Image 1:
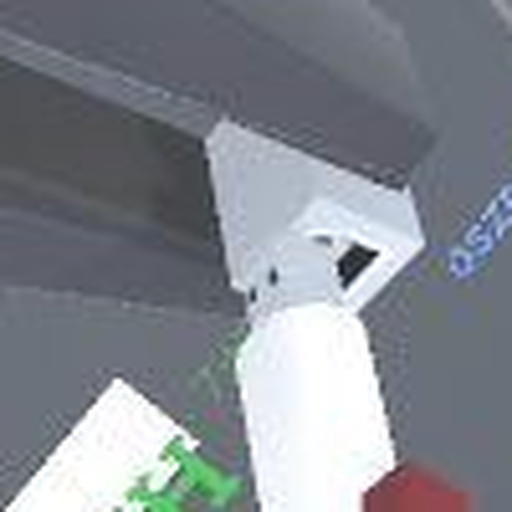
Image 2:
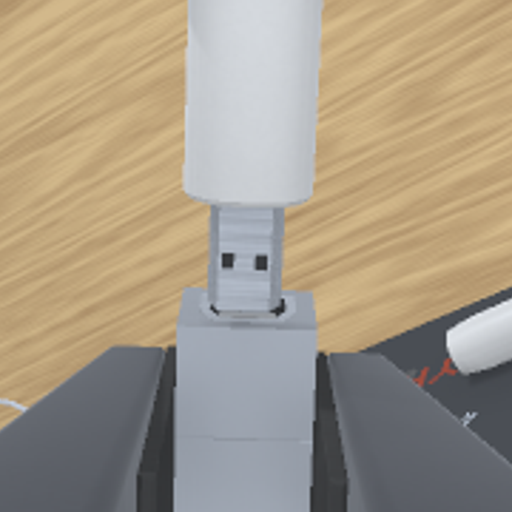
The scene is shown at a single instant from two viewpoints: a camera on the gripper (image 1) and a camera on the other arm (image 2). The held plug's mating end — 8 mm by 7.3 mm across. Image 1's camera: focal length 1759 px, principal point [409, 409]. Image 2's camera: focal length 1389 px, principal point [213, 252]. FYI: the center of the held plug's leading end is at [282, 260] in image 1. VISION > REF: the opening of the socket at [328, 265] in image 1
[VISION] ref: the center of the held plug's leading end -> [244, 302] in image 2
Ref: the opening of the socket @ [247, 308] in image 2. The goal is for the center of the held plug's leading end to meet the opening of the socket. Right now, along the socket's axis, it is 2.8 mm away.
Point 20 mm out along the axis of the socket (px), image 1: [361, 406]
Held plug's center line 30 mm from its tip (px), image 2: [254, 26]
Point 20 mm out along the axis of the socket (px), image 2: [252, 136]
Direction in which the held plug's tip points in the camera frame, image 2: [-0.03, 0.96, 0.26]
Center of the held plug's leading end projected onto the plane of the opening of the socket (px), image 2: [243, 327]
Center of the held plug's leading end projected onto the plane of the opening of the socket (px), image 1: [278, 241]

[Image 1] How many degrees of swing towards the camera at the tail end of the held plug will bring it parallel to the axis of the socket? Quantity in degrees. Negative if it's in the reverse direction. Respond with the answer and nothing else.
0.3

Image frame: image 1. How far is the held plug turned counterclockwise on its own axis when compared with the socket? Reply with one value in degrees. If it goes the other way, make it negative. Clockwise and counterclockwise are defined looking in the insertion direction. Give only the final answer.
-1.7

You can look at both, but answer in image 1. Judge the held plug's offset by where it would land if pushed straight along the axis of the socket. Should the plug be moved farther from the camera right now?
Yes
